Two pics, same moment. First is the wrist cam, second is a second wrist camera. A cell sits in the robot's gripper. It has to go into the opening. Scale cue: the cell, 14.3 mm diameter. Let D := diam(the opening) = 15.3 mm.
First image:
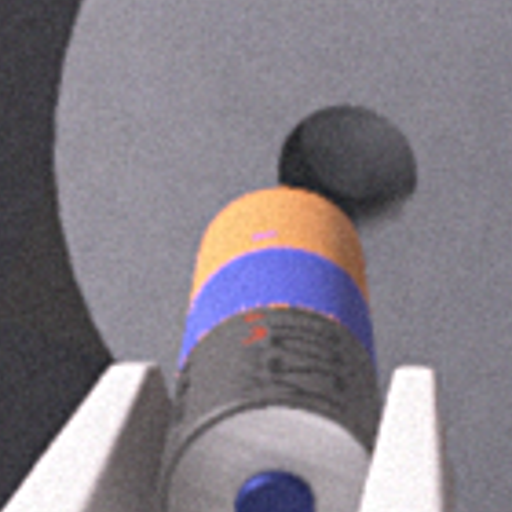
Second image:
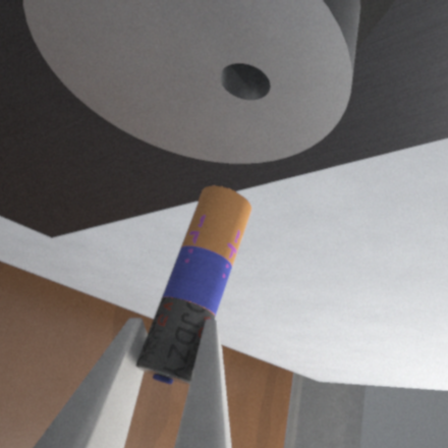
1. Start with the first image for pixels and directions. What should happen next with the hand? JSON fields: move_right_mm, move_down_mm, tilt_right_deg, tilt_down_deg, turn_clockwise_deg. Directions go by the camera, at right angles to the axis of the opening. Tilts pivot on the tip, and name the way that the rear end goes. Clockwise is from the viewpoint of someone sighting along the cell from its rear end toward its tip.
{"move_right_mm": 1.2, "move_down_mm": 0.4, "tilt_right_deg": -8, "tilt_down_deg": -2, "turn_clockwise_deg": 0}

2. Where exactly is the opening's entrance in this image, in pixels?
(347, 173)

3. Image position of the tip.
(282, 265)

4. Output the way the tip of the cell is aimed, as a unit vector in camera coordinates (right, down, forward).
[-0.21, -0.30, 0.93]

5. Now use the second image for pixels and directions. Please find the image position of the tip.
(227, 200)

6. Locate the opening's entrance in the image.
(245, 82)

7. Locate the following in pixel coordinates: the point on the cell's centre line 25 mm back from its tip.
(197, 282)

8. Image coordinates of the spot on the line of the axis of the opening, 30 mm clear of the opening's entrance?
(228, 170)

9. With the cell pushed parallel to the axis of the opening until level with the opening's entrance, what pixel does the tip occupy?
(249, 83)

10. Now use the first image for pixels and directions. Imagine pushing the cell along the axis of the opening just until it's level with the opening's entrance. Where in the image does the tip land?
(336, 169)
